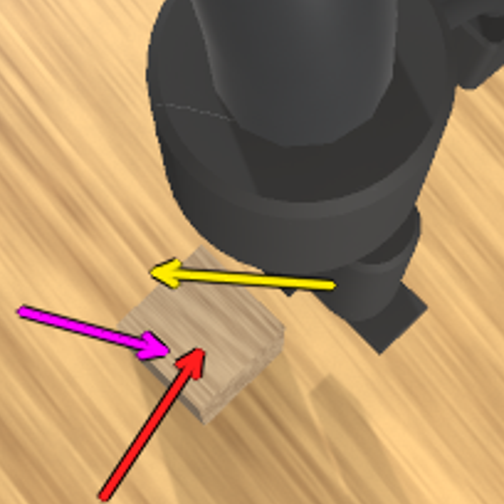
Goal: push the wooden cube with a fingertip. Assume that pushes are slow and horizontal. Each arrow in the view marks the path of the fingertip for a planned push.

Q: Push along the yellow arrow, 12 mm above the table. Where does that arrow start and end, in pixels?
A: From (331, 285) to (156, 272)

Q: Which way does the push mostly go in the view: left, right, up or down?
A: left

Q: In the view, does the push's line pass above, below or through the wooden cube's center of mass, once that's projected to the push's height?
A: Above it

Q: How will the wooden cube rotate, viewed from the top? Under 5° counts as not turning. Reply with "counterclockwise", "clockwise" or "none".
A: counterclockwise
